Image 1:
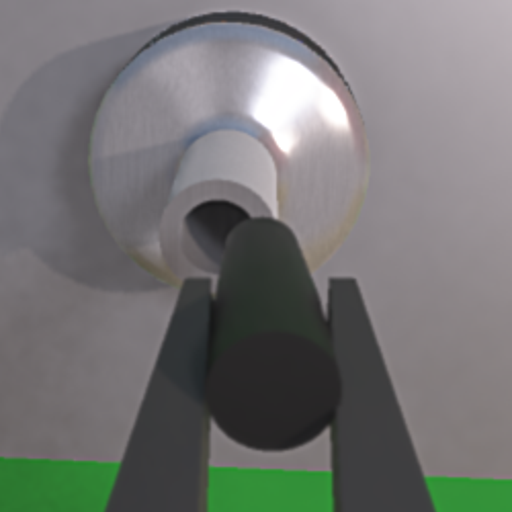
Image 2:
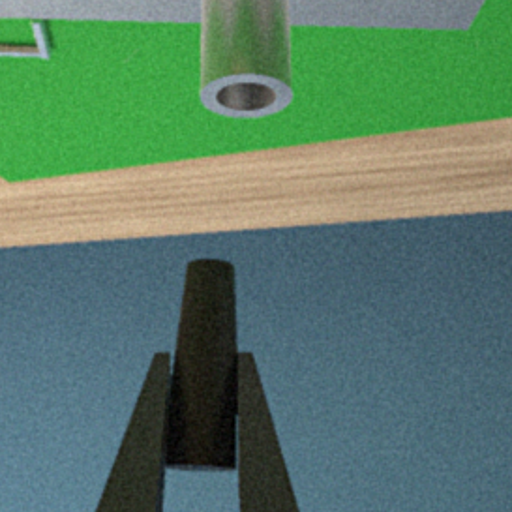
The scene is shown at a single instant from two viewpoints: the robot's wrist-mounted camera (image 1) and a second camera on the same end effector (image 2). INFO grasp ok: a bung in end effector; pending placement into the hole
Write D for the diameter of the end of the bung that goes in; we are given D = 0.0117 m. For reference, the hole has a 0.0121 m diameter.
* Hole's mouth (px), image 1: (218, 237)
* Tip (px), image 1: (261, 252)
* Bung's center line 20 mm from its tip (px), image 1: (267, 320)
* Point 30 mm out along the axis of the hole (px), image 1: (207, 308)
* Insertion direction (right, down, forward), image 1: [0.00, -0.35, 0.94]
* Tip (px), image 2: (210, 266)
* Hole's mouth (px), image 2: (246, 97)
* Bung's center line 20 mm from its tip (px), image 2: (205, 374)
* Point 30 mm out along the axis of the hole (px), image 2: (247, 242)
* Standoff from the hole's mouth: 32.1 mm
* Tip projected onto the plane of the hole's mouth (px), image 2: (212, 115)
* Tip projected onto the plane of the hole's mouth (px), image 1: (263, 185)
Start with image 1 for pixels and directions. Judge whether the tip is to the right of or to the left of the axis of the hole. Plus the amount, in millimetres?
6.1 mm right
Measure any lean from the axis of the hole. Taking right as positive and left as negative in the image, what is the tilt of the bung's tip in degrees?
-2°
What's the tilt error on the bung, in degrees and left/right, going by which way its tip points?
2° left
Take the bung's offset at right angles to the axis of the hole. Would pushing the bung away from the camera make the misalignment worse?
No
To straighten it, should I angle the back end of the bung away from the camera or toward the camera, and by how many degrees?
Toward the camera, 2 degrees
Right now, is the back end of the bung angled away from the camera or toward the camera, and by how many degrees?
Away from the camera, 2 degrees
